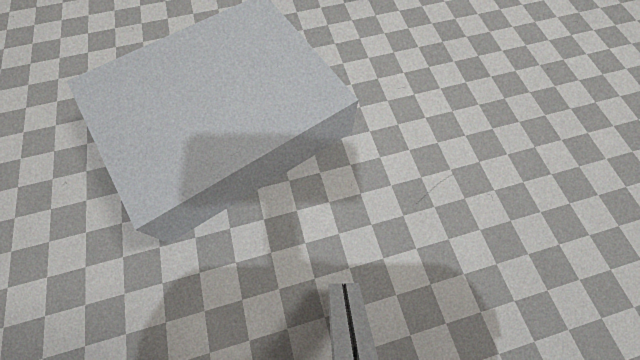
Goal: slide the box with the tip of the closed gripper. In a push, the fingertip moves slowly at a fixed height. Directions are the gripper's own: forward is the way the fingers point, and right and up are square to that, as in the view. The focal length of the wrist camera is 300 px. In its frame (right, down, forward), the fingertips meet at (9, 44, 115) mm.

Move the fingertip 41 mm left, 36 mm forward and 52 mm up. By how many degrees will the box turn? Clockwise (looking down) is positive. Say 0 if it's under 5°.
0

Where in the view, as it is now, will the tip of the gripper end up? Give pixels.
(248, 150)

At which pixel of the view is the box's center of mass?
(220, 108)

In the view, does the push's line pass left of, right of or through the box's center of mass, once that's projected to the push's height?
Through it

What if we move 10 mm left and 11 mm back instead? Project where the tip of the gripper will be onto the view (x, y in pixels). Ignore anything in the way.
(318, 314)
